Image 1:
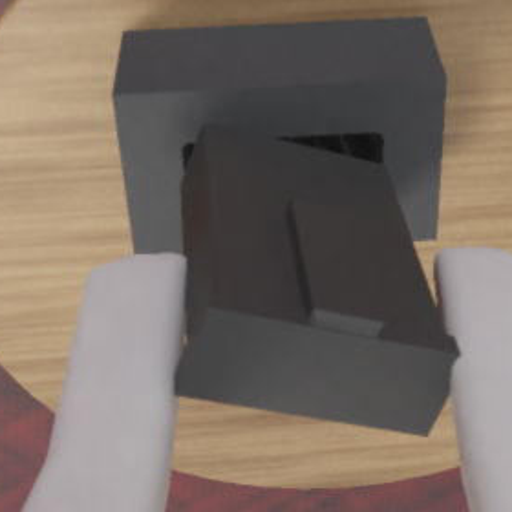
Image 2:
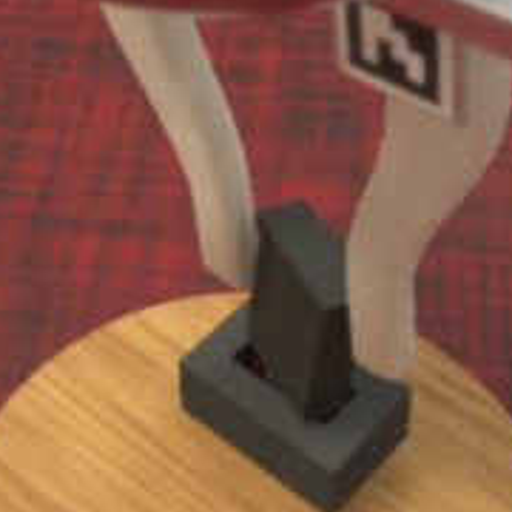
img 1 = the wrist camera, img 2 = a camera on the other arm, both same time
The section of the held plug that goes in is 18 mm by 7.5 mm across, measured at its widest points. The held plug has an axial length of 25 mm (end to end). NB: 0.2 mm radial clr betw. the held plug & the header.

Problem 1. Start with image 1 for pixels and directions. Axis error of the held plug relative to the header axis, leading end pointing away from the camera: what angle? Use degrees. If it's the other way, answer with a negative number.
4
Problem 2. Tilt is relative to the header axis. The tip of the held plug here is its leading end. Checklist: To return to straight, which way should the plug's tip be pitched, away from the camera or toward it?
The tip should be pitched 4° toward the camera.
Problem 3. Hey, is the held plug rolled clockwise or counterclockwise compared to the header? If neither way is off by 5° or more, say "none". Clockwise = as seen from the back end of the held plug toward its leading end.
Clockwise
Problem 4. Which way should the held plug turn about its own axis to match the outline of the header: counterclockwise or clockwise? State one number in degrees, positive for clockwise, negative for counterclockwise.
-22
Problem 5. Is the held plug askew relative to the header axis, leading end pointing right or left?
Left
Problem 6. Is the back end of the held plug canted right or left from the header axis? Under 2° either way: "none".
Right
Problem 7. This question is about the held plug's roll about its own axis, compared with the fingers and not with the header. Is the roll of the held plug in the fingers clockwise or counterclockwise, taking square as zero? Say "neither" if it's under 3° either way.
Clockwise
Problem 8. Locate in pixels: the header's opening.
(284, 172)
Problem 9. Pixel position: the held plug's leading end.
(284, 176)
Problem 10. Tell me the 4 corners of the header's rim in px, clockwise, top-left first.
(180, 143), (383, 131), (382, 199), (187, 211)
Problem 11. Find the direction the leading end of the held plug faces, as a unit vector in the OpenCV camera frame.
[-0.15, -0.45, 0.88]
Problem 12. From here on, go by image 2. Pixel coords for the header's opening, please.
(293, 374)
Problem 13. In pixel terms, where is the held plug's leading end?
(294, 371)
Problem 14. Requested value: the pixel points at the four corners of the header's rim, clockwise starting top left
(229, 358), (263, 326), (359, 391), (326, 426)
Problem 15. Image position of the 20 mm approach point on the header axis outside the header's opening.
(295, 283)
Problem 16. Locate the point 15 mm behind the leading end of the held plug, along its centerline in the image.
(305, 302)
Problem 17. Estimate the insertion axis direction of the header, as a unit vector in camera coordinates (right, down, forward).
[0.03, 0.82, 0.57]
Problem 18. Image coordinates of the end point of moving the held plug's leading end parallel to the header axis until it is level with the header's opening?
(294, 374)
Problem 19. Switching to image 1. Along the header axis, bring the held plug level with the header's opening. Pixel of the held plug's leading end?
(284, 171)
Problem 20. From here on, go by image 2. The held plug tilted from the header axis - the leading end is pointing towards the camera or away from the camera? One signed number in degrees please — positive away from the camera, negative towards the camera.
-1
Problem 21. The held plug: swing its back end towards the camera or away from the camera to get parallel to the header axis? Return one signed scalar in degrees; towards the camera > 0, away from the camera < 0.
1
